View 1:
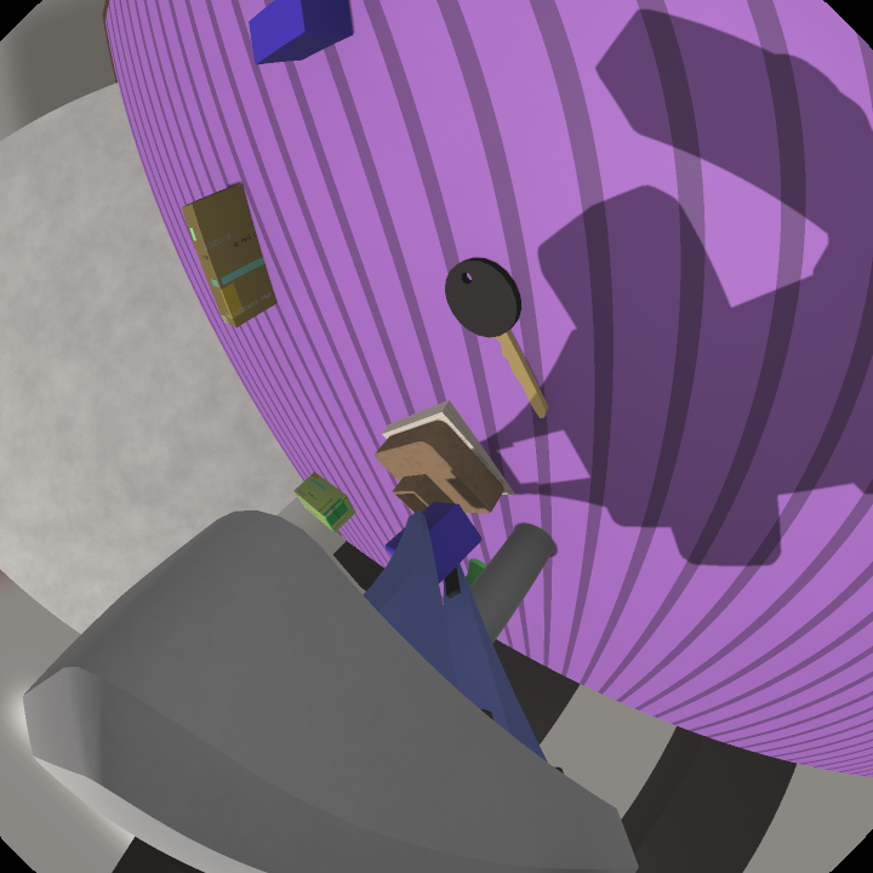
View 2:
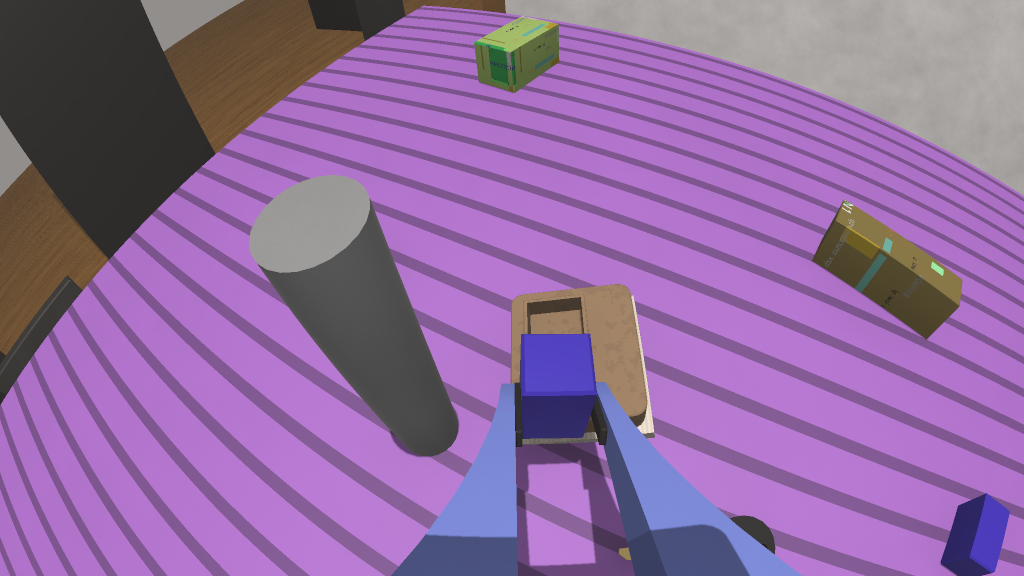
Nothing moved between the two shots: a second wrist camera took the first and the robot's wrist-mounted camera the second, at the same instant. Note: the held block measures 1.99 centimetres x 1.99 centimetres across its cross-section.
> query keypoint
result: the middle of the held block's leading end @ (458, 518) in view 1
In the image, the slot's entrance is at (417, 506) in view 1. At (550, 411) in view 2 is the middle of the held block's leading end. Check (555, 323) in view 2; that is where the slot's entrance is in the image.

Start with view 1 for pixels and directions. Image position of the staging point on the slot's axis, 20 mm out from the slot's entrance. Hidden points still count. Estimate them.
(395, 537)

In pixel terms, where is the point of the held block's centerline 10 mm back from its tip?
(442, 534)

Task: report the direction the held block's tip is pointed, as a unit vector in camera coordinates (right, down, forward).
[0.70, -0.57, 0.44]

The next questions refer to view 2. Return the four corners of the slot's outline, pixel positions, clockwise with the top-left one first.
(526, 302), (580, 297), (585, 344), (527, 350)

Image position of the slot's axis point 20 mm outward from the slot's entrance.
(548, 292)

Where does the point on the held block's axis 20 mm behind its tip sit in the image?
(555, 381)

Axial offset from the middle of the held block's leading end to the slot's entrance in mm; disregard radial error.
3.7 mm

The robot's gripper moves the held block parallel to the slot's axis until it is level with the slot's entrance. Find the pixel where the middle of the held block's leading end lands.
(551, 415)

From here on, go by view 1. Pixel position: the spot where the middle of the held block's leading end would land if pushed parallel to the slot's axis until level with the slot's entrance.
(462, 512)

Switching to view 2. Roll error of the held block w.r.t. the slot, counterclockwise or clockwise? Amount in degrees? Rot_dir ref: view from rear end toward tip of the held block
1° counterclockwise

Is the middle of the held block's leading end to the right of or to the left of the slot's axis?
Left

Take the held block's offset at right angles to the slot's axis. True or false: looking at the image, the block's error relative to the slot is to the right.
False

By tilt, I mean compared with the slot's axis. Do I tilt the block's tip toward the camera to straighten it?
No.

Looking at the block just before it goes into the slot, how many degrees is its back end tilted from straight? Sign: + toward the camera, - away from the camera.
-2°

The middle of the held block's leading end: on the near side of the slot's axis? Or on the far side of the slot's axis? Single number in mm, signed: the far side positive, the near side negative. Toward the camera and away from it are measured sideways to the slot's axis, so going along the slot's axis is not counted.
-35.1

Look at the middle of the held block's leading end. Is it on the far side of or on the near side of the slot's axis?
Near side
